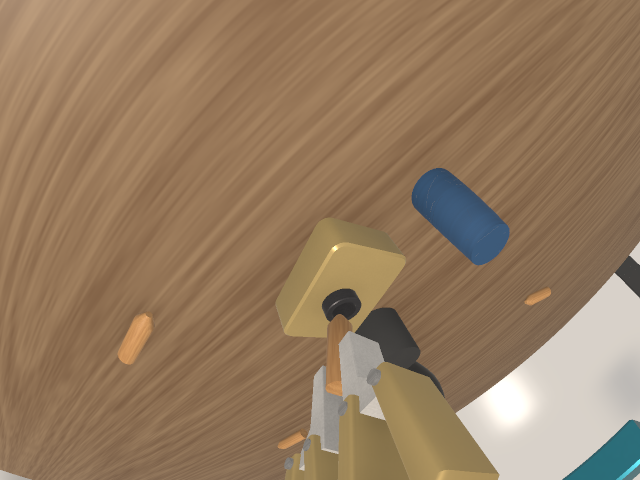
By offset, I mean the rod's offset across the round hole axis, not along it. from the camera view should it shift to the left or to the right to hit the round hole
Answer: to the right

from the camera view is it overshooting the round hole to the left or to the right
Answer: to the left

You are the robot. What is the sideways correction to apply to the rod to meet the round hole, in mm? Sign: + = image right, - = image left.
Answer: +2.9 mm

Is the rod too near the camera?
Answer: No

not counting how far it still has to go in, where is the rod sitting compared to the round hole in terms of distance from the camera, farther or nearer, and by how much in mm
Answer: farther, 1.3 mm

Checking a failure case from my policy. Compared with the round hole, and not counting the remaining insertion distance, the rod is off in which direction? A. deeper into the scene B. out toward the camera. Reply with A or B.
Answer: A

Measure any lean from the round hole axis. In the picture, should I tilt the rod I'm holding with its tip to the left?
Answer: Yes

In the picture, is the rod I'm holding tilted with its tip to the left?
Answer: No

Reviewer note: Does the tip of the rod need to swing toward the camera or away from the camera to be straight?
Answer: The tip needs to swing 13° toward the camera.
